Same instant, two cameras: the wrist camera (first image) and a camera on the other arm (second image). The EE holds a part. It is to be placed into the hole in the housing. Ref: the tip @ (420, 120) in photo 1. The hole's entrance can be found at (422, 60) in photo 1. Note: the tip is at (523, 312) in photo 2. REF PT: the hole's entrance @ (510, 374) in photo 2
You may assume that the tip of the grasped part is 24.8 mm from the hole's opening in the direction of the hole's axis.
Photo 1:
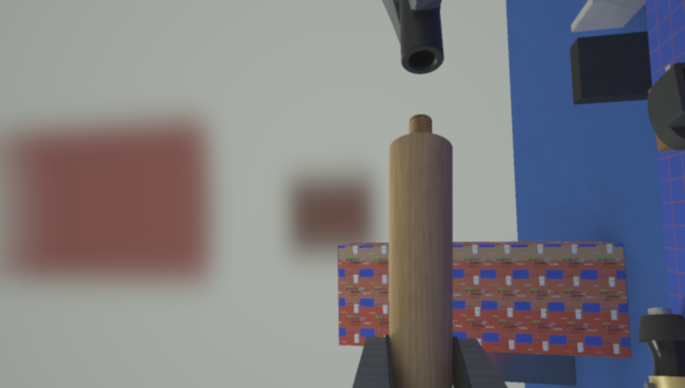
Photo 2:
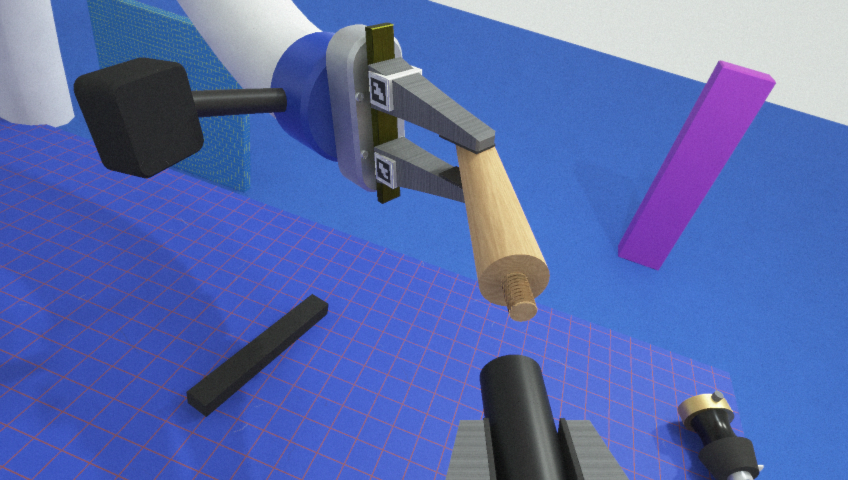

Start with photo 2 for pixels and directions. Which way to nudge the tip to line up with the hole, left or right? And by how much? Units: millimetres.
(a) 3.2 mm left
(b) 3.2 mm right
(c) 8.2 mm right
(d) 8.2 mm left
d

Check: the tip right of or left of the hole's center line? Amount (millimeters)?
right, 8.2 mm

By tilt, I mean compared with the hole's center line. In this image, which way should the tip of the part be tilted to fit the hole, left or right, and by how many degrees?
Left, 2 degrees

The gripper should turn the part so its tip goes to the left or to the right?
So the tip goes to the left.

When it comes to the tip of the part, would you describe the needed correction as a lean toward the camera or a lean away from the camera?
Toward

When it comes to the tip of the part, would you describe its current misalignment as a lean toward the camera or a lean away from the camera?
Away
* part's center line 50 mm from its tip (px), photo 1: (420, 230)
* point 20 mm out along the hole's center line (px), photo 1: (424, 99)
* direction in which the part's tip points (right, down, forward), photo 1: [0.07, -0.89, 0.44]
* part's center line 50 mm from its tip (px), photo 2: (496, 222)
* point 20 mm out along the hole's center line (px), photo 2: (500, 325)
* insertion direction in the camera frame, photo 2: [0.04, 0.59, -0.81]
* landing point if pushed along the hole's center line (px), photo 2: (538, 372)
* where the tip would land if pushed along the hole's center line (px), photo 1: (417, 73)
